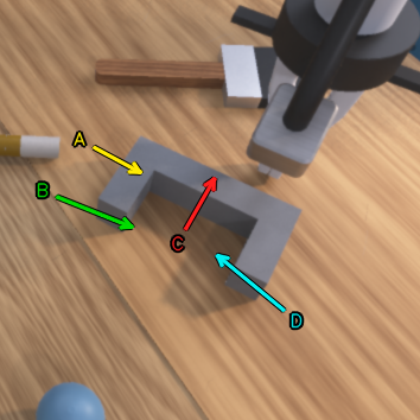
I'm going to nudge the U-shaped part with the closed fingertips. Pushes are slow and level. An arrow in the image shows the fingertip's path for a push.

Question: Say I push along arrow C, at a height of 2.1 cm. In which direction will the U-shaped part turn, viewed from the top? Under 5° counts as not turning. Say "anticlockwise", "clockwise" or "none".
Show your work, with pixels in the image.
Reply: The push goes from (185, 228) to (214, 179).
In the image, it goes mostly up.
The center of mass is at (199, 206). Projected to the push's height, it's at (202, 200).
The push's line passes through the center of mass.
Pushing up, through the center of mass, slides it with almost no turn.
Answer: none
